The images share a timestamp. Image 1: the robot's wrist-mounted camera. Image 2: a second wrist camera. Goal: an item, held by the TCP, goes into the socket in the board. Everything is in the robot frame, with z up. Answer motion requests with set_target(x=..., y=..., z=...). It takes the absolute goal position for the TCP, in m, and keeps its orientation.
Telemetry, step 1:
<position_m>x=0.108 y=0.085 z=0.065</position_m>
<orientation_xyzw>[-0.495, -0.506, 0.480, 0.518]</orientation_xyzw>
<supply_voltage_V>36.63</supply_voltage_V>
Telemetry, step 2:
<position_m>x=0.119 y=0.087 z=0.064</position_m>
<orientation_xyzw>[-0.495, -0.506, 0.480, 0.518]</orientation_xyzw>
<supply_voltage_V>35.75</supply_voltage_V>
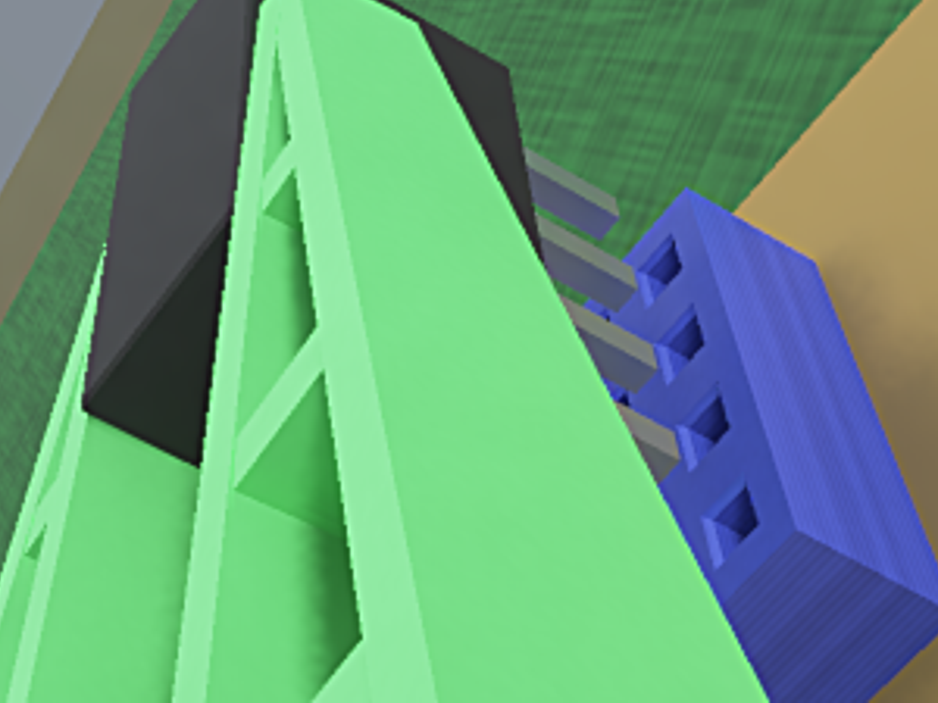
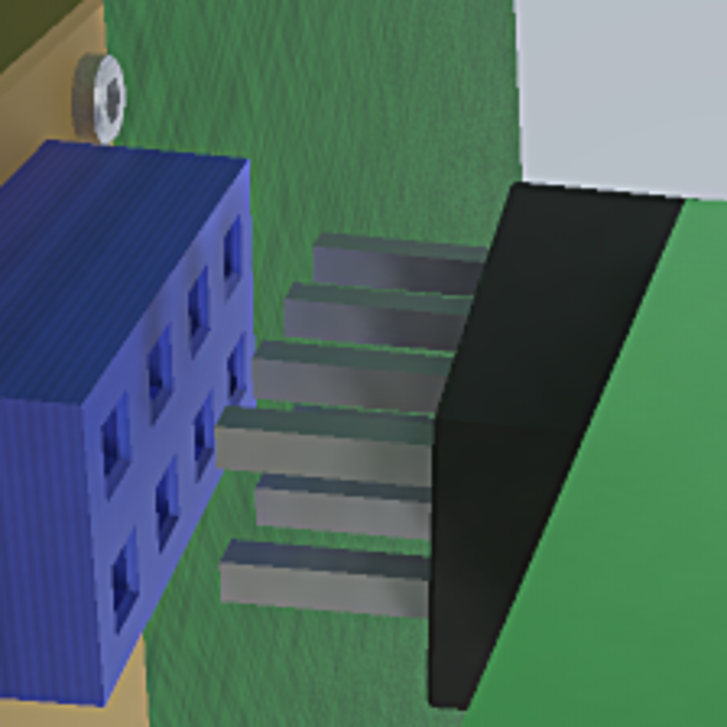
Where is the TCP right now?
x=0.119 y=0.087 z=0.064
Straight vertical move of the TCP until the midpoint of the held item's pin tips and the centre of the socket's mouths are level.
set_target(x=0.119, y=0.087, z=0.059)
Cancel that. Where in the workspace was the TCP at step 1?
x=0.108 y=0.085 z=0.065
